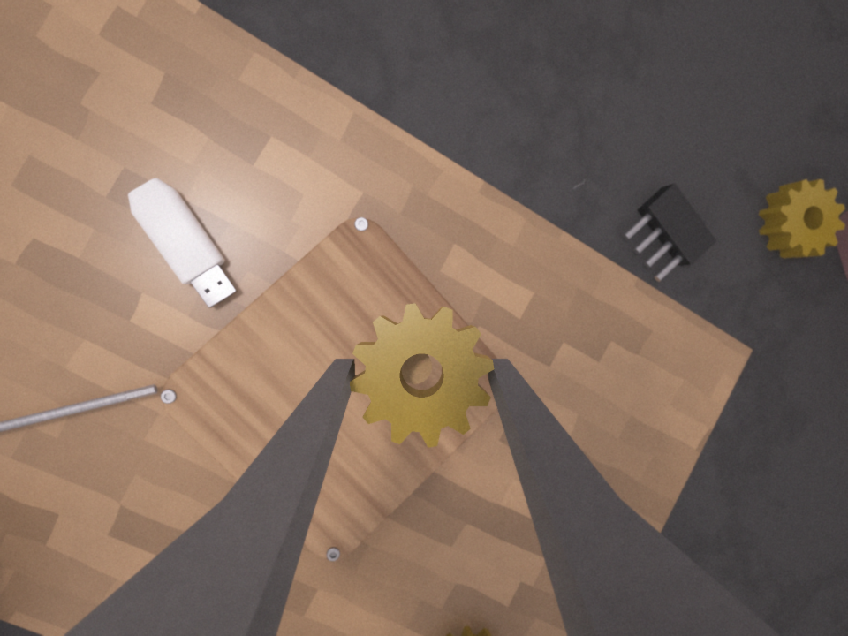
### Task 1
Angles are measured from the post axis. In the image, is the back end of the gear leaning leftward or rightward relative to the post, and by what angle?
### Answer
Leftward, 11°
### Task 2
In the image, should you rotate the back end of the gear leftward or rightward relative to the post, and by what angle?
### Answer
Rightward, 11°
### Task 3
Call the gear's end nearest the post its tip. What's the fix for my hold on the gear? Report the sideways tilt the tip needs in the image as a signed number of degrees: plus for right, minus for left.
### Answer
-11°
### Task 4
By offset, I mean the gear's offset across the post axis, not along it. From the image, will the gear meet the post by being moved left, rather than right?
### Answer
Yes
